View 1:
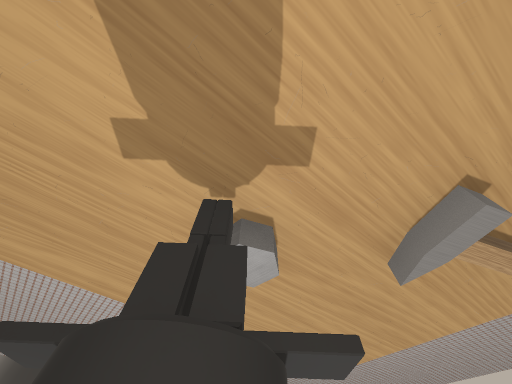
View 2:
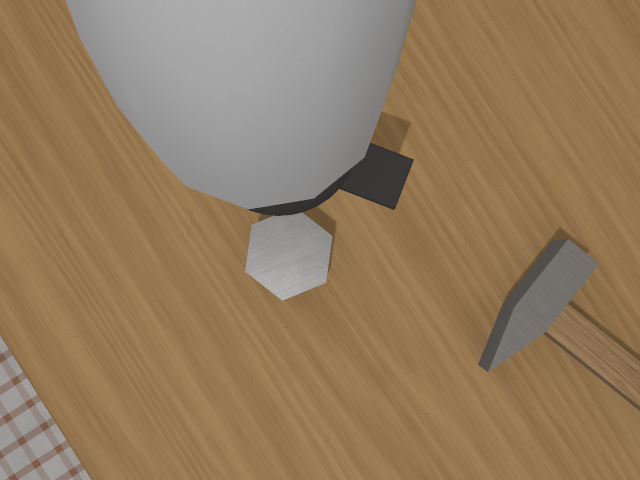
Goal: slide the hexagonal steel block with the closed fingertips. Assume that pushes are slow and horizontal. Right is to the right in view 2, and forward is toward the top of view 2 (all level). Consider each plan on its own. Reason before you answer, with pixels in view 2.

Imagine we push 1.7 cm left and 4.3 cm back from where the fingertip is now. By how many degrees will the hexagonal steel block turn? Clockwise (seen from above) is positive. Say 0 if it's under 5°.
Center of mass: (290, 253)
Path: (288, 162) to (259, 237)
Looking along the push, its line passes 1.9 cm right of the center of mass.
Pushing on the right turns it counterclockwise.
Answer: -32

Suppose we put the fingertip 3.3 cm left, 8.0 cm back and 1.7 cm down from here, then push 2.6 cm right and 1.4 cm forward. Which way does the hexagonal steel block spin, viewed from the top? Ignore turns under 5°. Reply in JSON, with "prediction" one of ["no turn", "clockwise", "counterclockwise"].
Center of mass: (290, 253)
Path: (234, 300) to (277, 275)
Looking along the push, its line passes 0.8 cm right of the center of mass.
Pushing on the right turns it counterclockwise.
Answer: {"prediction": "counterclockwise"}
